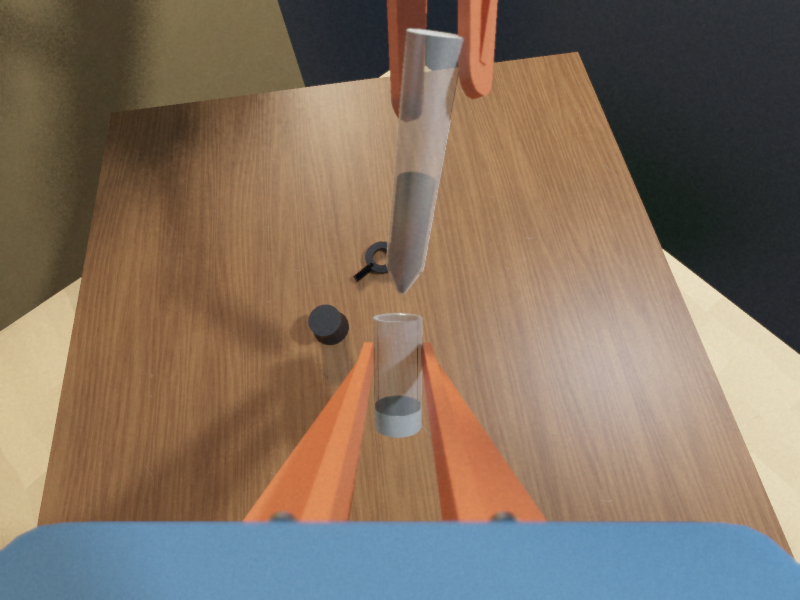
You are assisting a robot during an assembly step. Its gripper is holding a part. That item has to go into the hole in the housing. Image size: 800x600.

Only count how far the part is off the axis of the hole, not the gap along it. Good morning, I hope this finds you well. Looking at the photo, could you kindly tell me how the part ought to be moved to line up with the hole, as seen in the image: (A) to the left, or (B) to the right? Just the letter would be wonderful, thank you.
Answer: A

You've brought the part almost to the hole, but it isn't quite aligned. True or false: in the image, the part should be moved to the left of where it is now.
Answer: True

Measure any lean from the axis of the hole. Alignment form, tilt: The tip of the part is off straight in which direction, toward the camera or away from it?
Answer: The tip is off straight by 33.8° away from the camera.

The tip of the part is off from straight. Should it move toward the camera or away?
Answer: toward

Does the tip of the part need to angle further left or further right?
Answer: Further right

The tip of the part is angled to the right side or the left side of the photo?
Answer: It is angled to the left side.

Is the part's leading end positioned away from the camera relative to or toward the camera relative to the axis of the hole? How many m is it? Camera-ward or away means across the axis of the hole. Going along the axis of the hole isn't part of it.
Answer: Hard to tell from this view: somewhere between 0.0130 m toward and 0.0020 m toward. A closer look or another angle would help.
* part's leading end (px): (401, 291)
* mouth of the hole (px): (397, 317)
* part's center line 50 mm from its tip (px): (415, 186)
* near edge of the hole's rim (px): (397, 321)
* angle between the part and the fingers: 34.3°
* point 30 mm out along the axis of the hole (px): (397, 253)
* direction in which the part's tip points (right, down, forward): [-0.10, 0.75, 0.66]
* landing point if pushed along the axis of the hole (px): (401, 318)
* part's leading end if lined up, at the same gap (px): (397, 291)
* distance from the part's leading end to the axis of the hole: 0.0035 m
